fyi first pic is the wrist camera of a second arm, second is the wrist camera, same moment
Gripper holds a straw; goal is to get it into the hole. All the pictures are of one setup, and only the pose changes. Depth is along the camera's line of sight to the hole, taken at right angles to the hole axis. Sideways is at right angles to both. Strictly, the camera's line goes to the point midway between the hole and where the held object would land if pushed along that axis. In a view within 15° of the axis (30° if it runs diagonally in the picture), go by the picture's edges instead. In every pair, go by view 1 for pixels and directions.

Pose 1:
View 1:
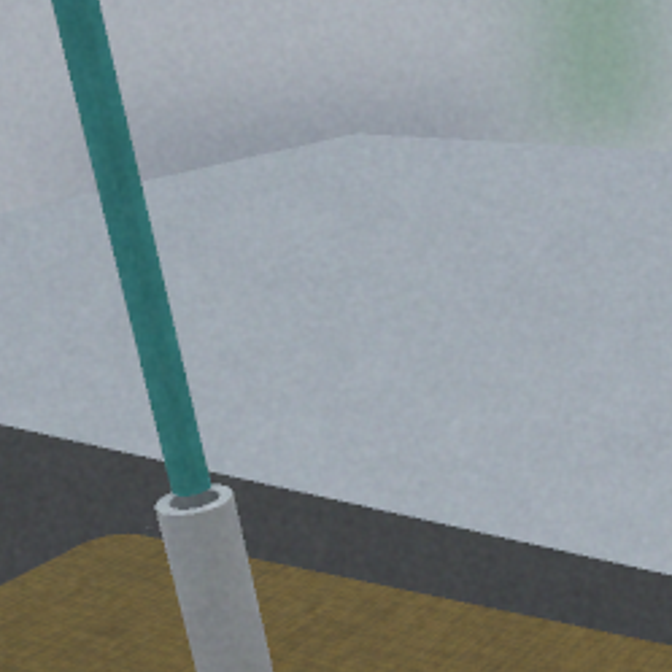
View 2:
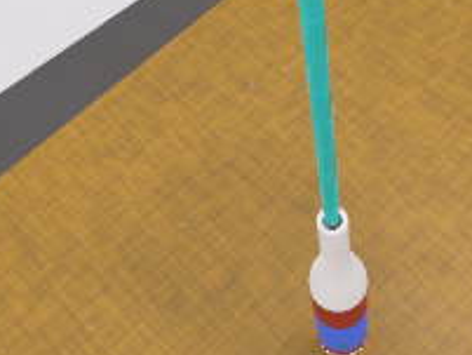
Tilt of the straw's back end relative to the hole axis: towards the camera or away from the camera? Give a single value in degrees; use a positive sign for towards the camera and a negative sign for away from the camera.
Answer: 0
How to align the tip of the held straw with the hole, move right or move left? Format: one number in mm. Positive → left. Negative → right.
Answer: 0.0
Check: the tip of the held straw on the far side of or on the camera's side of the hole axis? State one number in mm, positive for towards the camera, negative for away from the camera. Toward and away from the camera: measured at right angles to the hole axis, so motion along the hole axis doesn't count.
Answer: 0.0
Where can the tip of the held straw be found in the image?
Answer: (191, 488)
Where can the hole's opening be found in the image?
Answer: (194, 499)
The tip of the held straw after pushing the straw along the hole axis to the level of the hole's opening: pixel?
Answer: (194, 499)

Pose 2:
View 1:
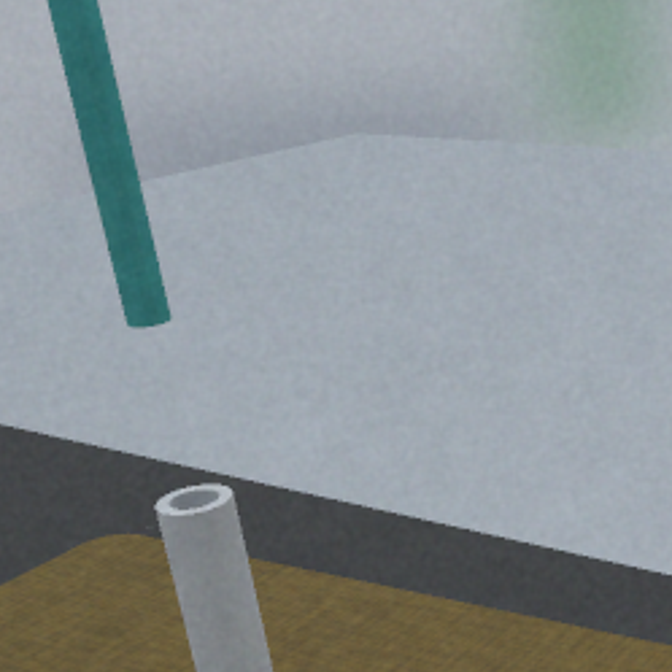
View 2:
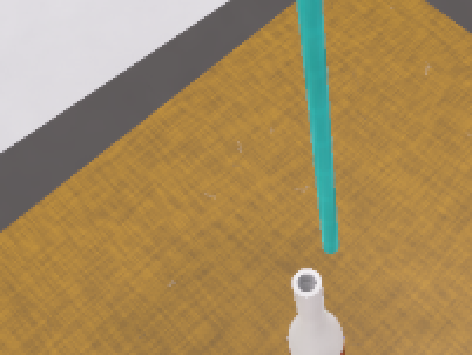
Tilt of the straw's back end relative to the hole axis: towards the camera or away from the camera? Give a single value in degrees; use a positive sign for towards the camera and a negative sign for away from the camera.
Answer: 0
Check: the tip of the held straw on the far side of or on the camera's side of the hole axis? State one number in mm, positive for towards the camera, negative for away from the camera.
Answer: 9.2
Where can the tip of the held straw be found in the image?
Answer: (149, 321)
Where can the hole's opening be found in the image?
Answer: (194, 499)
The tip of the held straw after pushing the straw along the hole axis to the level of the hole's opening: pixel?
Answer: (198, 525)

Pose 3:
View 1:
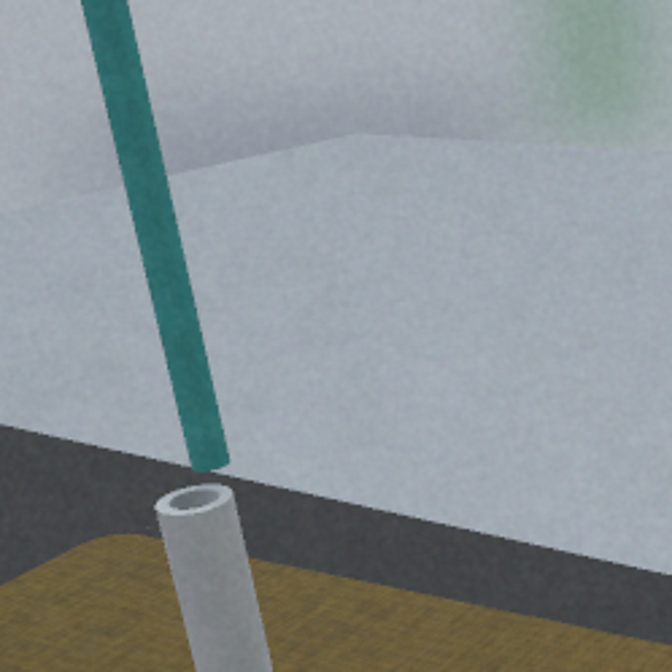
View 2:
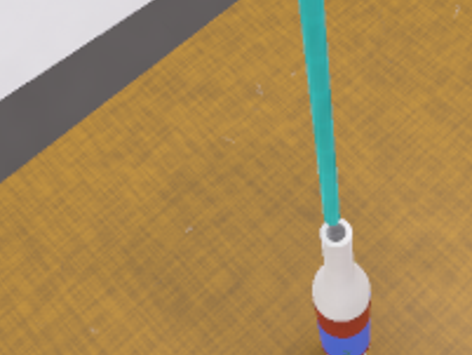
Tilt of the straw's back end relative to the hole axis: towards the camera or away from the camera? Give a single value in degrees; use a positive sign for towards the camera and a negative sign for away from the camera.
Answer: 0
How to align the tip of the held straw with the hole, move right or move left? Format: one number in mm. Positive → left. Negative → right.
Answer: 3.1
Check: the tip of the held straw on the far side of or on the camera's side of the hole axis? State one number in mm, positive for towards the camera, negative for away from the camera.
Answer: -0.9
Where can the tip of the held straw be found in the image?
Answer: (210, 464)
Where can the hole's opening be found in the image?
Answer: (194, 499)
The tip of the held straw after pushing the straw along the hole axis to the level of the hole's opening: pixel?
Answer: (217, 492)

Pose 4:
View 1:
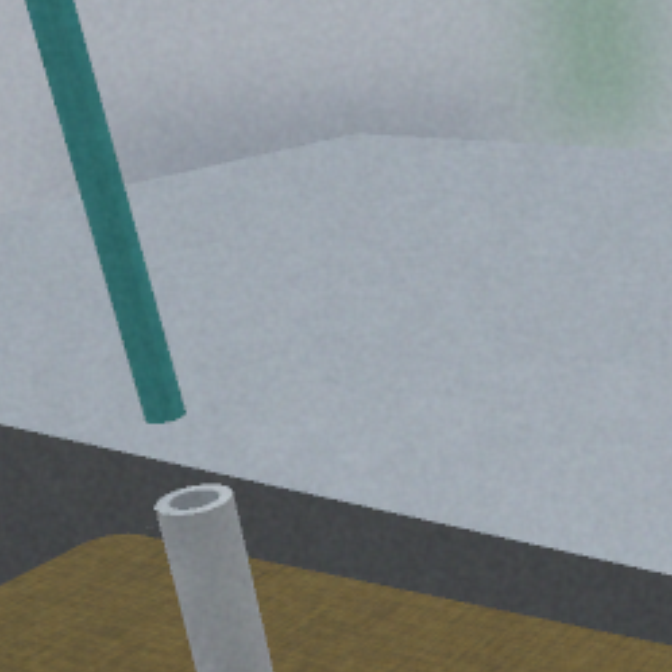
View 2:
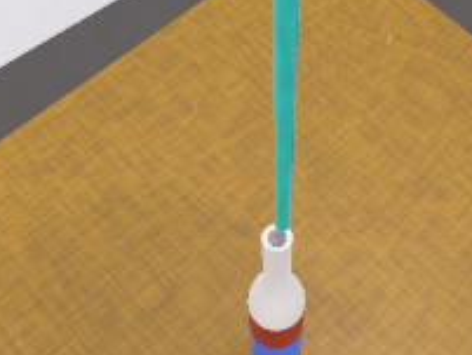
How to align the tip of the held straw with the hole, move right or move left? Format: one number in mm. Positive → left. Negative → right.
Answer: -1.1
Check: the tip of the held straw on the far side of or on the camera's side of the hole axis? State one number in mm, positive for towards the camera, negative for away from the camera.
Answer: 1.5
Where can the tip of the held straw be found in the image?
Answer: (165, 416)
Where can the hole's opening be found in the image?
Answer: (194, 499)
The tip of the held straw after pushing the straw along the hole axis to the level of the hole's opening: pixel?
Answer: (187, 505)

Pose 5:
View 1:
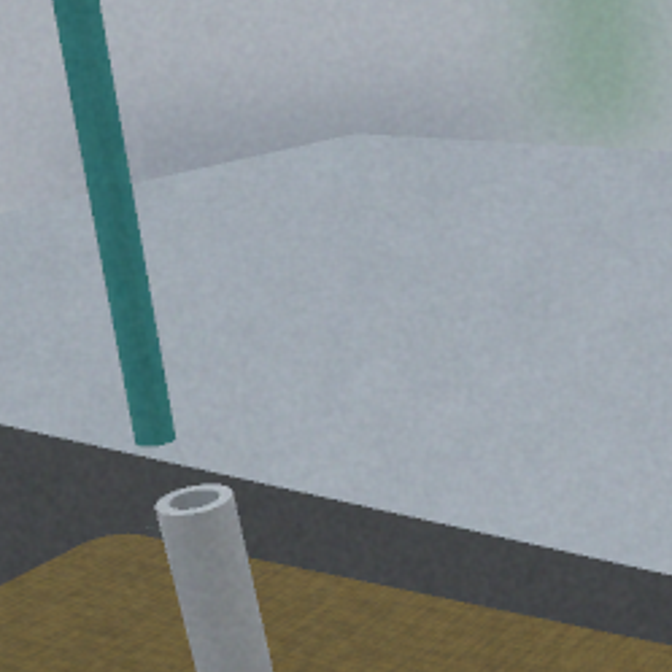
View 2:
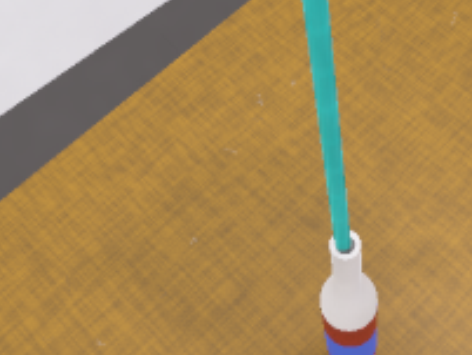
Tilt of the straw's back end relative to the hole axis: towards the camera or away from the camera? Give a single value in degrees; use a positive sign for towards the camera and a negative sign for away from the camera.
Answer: -1
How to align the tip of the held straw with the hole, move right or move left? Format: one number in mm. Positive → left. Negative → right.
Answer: -2.9
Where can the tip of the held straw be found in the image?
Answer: (155, 440)
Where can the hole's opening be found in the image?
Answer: (194, 499)
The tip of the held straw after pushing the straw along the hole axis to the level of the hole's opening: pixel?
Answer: (170, 501)
